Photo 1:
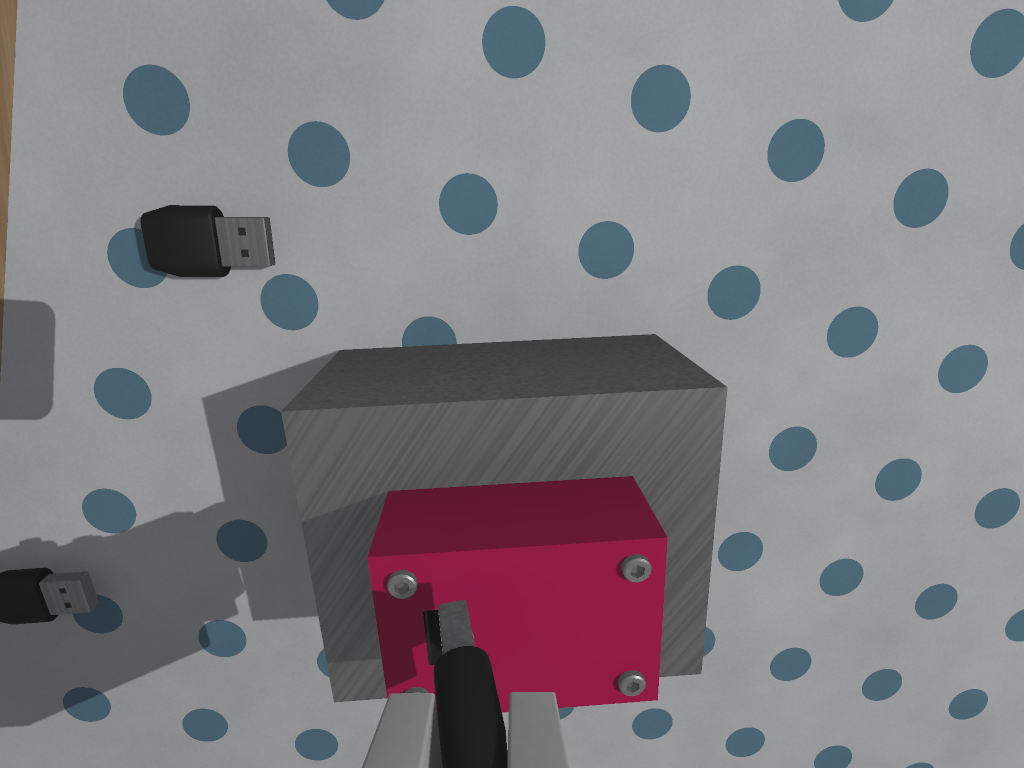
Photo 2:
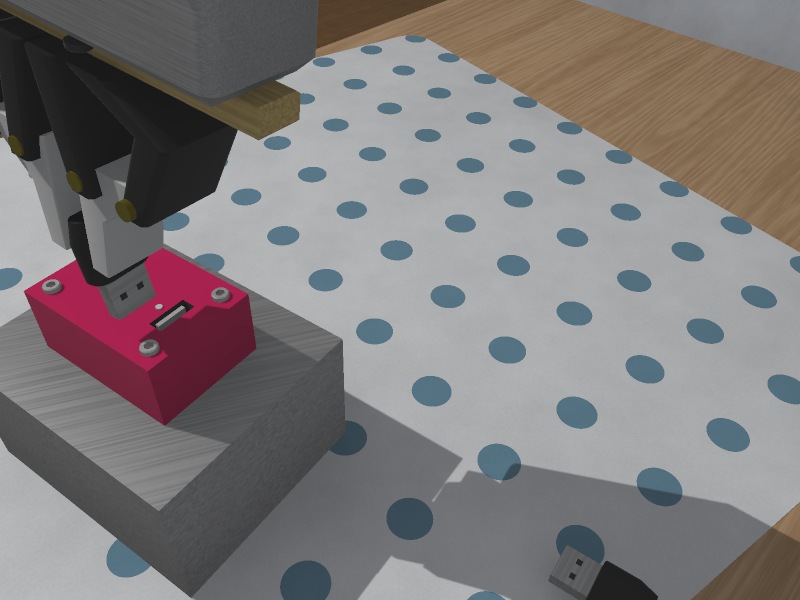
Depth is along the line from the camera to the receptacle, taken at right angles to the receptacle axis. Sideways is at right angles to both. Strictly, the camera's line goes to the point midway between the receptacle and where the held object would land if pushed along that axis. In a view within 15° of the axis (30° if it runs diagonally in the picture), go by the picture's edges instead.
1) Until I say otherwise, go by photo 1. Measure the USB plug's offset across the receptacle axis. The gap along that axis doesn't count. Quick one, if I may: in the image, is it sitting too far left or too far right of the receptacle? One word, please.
right
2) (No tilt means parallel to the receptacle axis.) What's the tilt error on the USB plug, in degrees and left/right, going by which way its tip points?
9° left
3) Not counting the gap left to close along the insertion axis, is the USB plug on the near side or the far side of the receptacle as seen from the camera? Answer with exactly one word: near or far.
near
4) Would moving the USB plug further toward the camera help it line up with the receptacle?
No
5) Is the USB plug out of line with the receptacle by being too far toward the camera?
Yes
